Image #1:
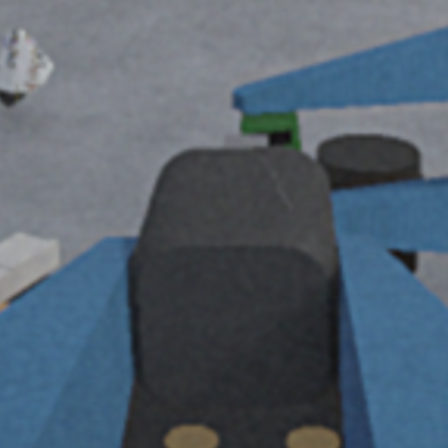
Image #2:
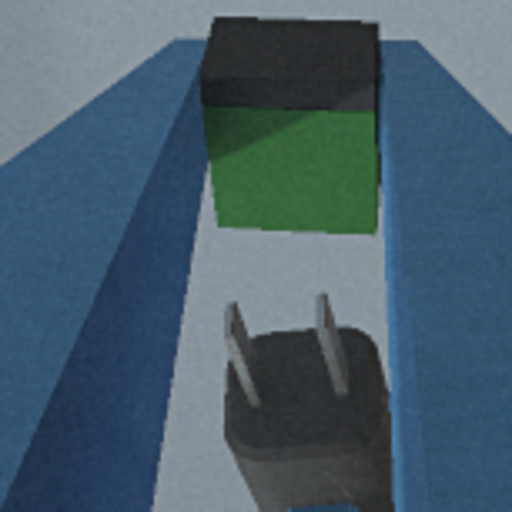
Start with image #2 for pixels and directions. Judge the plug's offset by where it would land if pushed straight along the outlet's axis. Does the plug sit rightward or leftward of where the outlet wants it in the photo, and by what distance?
Leftward, 5 mm

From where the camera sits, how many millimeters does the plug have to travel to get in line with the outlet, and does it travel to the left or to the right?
5 mm, to the right

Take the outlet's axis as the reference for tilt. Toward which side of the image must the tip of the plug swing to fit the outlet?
Right

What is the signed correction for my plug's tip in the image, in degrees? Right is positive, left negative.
8°

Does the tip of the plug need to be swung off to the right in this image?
Yes.

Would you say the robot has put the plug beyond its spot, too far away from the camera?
Yes
